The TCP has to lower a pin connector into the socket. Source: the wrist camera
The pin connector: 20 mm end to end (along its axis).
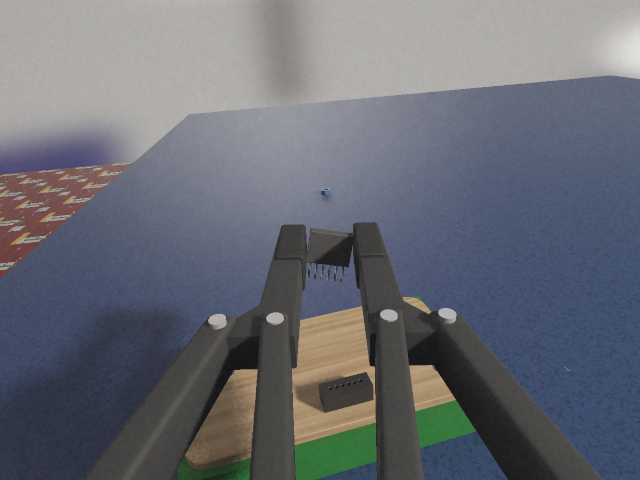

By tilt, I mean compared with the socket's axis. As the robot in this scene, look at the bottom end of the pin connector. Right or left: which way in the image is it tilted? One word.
left

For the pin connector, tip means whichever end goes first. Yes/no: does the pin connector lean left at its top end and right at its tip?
no

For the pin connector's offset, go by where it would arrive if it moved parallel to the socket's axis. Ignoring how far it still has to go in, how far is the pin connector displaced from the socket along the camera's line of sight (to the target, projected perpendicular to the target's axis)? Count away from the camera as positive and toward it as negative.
+13 mm

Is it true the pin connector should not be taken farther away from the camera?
Yes

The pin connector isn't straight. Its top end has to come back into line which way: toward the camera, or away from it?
toward

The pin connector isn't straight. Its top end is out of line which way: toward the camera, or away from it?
away

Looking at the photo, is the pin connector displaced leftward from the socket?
Yes

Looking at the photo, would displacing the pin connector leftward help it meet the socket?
No

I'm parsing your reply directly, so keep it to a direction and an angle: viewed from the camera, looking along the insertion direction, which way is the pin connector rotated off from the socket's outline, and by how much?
clockwise 15.2°

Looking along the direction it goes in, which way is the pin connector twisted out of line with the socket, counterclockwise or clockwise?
It's twisted 15.2° clockwise out of line.
